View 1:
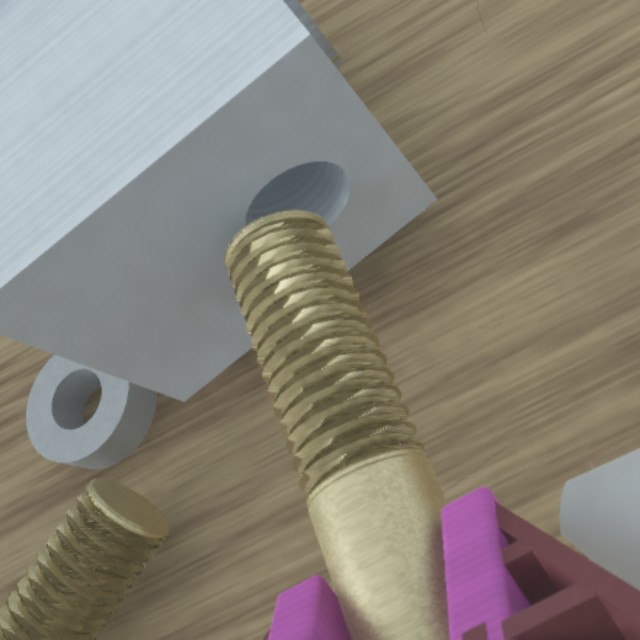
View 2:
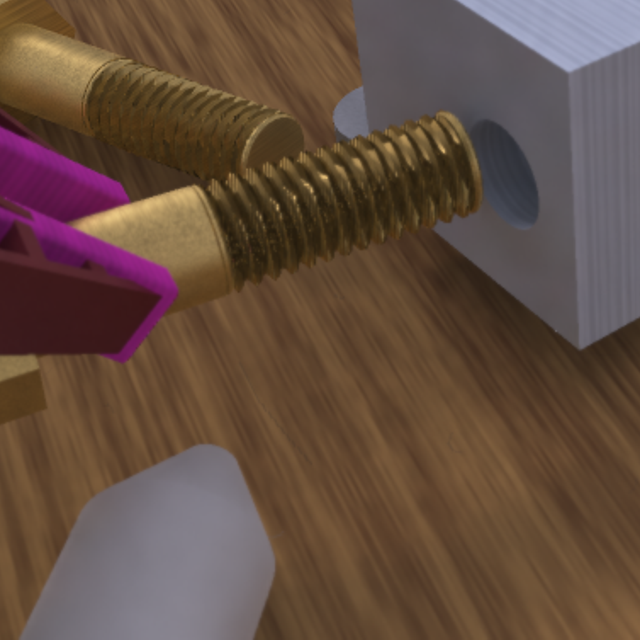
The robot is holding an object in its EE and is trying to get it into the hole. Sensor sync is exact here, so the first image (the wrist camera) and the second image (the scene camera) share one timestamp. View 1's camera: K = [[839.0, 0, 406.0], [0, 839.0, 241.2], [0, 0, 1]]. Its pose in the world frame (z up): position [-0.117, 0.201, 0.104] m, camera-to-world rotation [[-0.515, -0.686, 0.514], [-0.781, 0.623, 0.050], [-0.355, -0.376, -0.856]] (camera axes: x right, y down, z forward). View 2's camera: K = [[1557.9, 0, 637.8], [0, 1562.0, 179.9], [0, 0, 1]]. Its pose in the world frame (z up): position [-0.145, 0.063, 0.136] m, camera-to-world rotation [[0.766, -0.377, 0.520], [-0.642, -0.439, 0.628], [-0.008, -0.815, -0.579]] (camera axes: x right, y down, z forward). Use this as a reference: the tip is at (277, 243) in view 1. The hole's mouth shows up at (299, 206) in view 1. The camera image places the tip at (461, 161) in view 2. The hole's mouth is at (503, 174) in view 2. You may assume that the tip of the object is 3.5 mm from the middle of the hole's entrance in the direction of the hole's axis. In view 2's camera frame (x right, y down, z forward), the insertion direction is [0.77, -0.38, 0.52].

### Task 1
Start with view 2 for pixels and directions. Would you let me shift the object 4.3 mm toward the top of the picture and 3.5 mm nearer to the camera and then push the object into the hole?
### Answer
Not yet. That move goes the wrong way. Swing the object's rear end 6 deg toward the bottom of the picture and 7 deg nearer to the camera, pivoting on its tip. Shift the object 4.3 mm toward the bottom of the picture and 3.5 mm nearer to the camera. Then guide it straight in.
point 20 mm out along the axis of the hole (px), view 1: (366, 306)
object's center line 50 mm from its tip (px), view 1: (409, 588)
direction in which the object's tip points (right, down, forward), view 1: [-0.38, -0.78, 0.51]
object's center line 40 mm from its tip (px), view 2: (188, 247)
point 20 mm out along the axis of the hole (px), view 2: (384, 229)
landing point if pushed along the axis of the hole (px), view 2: (481, 152)
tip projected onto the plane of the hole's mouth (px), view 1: (266, 226)
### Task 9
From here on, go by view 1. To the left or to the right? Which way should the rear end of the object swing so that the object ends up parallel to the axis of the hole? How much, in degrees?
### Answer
right, 9 deg
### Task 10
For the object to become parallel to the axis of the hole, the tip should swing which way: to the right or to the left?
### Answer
left
